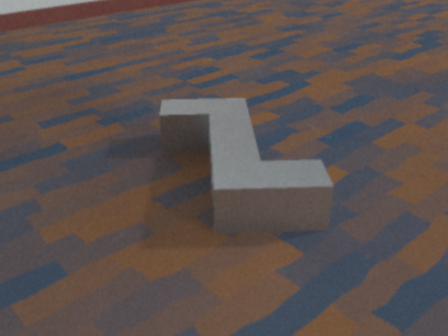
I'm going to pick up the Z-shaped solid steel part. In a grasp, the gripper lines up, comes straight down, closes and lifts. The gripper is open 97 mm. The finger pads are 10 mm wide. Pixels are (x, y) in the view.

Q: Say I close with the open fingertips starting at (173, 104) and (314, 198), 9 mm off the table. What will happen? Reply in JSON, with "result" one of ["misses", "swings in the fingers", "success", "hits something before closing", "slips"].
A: {"result": "hits something before closing"}
